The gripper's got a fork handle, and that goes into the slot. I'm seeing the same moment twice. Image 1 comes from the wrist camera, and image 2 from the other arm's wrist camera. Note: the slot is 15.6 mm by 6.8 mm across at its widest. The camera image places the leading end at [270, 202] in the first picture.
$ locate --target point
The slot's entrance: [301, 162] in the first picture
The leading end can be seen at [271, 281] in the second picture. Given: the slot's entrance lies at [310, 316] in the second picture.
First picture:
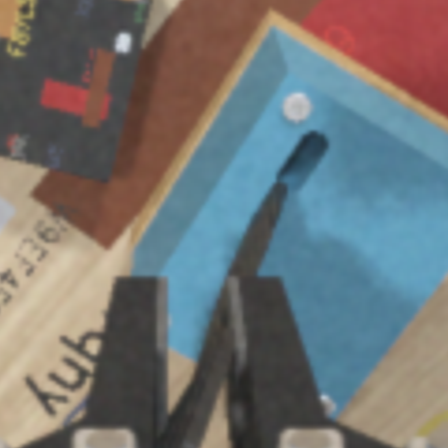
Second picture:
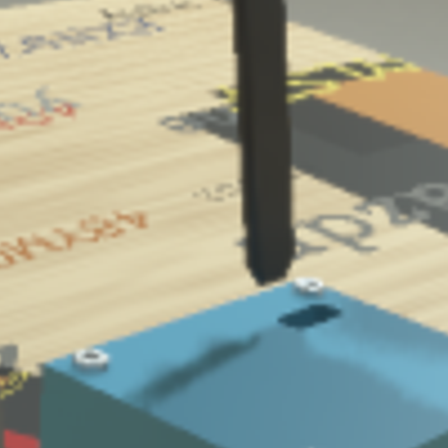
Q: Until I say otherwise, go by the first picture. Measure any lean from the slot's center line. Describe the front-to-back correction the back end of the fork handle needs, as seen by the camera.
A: Leaning away from the camera

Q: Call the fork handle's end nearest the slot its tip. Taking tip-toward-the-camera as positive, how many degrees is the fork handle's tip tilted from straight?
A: -8.4 degrees

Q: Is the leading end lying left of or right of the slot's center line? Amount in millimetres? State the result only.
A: 9 mm left

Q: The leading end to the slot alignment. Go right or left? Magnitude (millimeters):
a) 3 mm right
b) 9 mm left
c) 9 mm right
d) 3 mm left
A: c

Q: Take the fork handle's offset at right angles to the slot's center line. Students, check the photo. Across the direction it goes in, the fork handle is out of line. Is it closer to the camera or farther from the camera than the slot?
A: Farther

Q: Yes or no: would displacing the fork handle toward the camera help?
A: Yes

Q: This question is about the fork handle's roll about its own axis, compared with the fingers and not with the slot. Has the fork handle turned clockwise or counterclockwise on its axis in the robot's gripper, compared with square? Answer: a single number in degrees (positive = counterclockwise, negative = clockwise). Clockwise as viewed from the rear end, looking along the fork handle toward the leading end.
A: -29.7

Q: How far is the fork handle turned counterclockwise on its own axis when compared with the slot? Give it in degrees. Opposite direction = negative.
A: +1.3

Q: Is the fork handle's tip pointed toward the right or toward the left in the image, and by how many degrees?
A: Toward the right, 8.1°

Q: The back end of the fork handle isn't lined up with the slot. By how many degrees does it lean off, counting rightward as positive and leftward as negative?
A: -8.1°
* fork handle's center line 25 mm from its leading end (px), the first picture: [258, 233]
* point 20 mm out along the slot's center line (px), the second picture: [324, 213]
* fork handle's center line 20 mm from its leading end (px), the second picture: [266, 170]
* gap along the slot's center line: 8 mm
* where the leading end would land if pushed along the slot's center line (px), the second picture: [266, 322]
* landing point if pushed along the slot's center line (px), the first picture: [267, 190]

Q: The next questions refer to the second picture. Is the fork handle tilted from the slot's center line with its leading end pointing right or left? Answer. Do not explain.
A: right

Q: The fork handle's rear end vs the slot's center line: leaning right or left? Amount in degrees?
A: 9.6° left

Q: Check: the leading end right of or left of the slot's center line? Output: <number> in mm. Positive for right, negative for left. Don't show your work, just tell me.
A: -8

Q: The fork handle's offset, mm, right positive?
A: -8 mm
